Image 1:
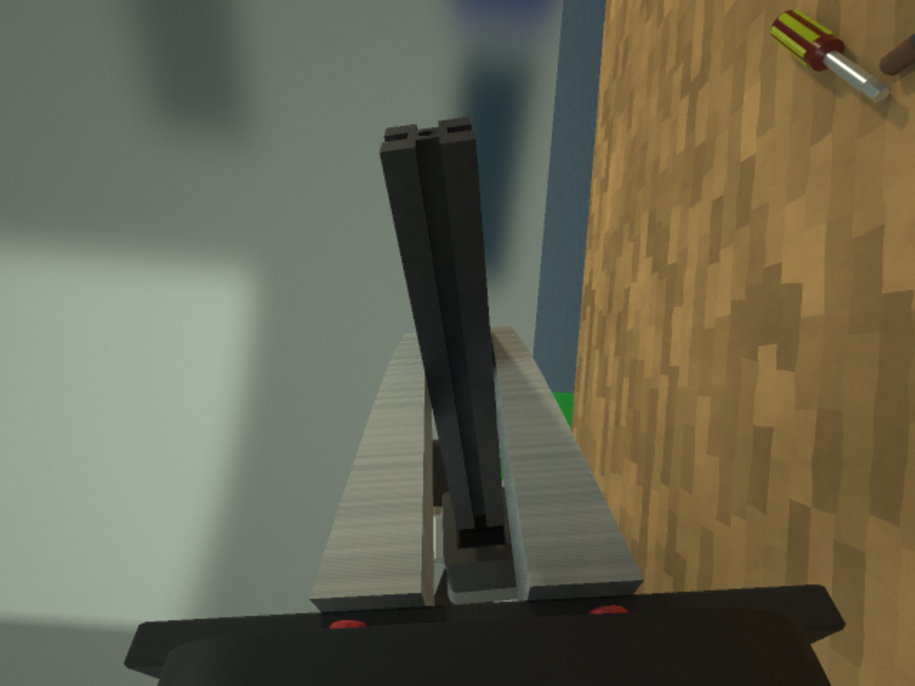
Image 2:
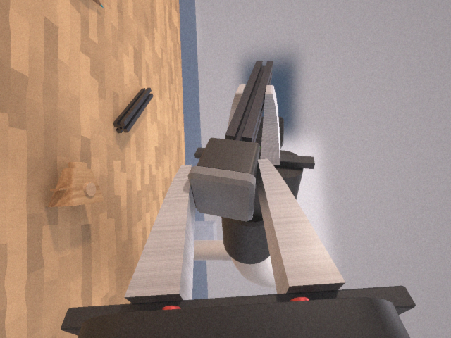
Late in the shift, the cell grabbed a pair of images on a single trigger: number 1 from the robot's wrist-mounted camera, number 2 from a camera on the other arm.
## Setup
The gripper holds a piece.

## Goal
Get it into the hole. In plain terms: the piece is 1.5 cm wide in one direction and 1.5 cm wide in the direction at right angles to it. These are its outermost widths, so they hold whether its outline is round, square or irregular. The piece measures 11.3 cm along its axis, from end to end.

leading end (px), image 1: [478, 505]
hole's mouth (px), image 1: [481, 522]
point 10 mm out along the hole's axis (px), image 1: [478, 506]
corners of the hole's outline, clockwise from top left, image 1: [457, 504], [500, 500], [506, 542], [459, 547]
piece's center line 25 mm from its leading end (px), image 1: [472, 458]
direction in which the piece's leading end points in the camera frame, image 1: [0.12, 0.77, 0.63]
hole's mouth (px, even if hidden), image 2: [234, 159]
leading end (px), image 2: [238, 147]
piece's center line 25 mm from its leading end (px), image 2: [246, 123]
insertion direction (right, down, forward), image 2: [-0.26, 0.70, -0.67]
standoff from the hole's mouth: 10.5 mm
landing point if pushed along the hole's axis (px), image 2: [234, 159]
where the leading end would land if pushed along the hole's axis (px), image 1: [481, 522]
